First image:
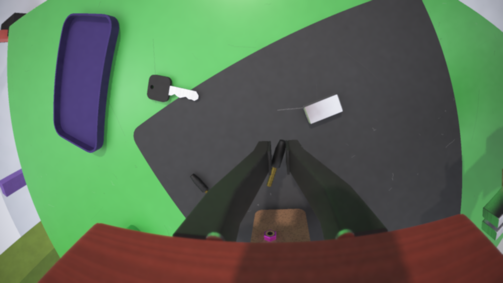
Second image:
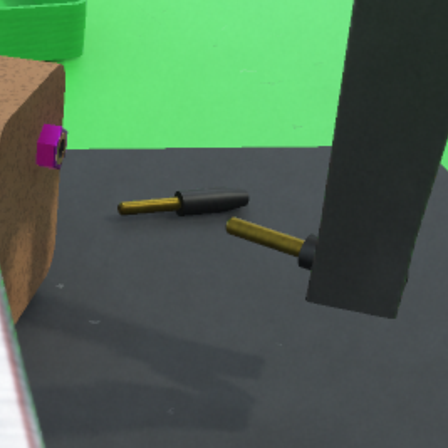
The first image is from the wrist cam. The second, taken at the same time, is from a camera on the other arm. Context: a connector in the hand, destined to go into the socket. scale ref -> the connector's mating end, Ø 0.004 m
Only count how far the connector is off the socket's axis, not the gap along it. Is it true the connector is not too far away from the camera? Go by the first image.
No
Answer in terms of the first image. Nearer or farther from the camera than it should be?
farther
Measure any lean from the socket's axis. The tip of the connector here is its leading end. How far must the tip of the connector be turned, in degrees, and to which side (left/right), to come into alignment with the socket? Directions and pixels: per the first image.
18 degrees, right
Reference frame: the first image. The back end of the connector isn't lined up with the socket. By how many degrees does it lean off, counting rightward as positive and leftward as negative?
+18°
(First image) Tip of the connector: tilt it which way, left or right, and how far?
18° to the right
